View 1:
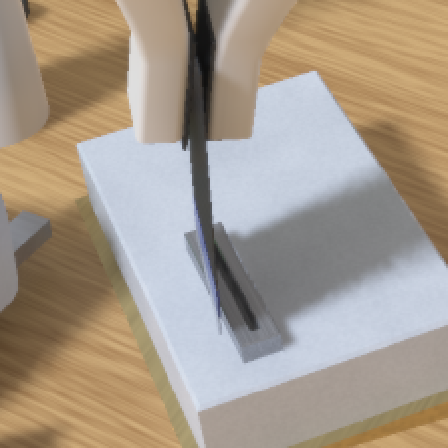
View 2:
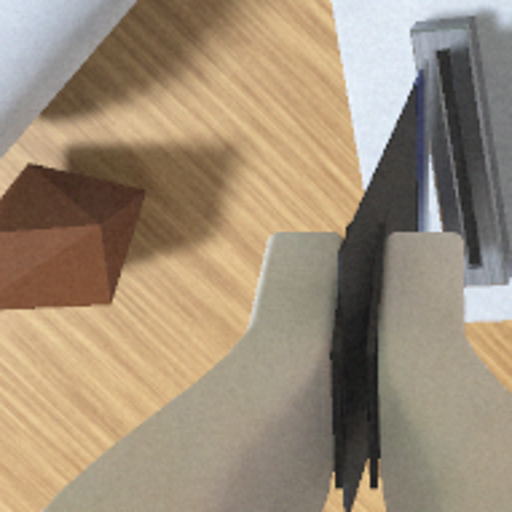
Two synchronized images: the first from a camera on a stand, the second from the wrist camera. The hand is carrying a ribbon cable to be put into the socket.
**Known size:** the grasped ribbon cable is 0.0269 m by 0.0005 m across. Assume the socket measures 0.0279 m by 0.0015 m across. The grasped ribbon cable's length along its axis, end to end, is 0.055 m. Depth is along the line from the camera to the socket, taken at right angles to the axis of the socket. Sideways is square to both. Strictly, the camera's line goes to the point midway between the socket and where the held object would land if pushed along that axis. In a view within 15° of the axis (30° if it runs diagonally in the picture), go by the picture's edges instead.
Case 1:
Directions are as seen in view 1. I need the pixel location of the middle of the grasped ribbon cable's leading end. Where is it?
(209, 283)
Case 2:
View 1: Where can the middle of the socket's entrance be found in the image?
(230, 280)
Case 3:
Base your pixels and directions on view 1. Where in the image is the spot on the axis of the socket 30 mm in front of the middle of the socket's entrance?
(204, 147)
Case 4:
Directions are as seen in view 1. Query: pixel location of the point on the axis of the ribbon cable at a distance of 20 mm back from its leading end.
(201, 195)
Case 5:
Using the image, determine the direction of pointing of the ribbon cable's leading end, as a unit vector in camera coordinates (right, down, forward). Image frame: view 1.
[-0.01, 0.80, 0.60]
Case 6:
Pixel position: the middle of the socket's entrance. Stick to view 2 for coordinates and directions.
(459, 160)
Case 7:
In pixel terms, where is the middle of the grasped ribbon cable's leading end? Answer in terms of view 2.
(427, 163)
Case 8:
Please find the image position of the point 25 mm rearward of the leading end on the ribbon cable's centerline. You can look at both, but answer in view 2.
(395, 250)
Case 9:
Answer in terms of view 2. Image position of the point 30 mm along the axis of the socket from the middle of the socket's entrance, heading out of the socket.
(400, 260)
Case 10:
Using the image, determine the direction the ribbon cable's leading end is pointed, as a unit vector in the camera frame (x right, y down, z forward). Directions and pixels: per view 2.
[0.12, -0.29, 0.95]
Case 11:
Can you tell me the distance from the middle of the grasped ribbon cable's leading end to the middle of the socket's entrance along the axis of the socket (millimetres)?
1
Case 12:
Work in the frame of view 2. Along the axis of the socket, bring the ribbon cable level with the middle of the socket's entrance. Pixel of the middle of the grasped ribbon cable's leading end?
(428, 161)
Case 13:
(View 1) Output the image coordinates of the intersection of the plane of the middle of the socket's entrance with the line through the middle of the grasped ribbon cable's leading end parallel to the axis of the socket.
(209, 286)
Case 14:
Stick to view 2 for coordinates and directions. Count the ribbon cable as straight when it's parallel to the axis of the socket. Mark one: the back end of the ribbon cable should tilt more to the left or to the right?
left
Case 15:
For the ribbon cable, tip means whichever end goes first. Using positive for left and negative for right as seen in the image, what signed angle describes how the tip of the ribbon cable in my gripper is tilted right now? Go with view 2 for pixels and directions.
5°
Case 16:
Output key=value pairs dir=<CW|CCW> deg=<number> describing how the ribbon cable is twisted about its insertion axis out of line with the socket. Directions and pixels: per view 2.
dir=CW deg=9
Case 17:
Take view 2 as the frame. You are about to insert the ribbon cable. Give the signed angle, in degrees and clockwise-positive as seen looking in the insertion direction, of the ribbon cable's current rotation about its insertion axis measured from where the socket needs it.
+9°
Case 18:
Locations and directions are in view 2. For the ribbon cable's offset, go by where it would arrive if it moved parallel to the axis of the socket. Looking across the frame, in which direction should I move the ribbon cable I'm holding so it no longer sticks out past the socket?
To the right.
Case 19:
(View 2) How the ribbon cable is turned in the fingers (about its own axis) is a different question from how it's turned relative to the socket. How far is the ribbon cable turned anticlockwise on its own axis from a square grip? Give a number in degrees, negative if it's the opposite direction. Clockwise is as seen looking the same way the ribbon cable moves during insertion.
0
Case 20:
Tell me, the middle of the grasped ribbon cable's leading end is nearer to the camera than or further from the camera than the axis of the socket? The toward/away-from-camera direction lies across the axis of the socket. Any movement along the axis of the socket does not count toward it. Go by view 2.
further
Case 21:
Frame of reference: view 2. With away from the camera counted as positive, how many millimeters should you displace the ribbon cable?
-2 mm
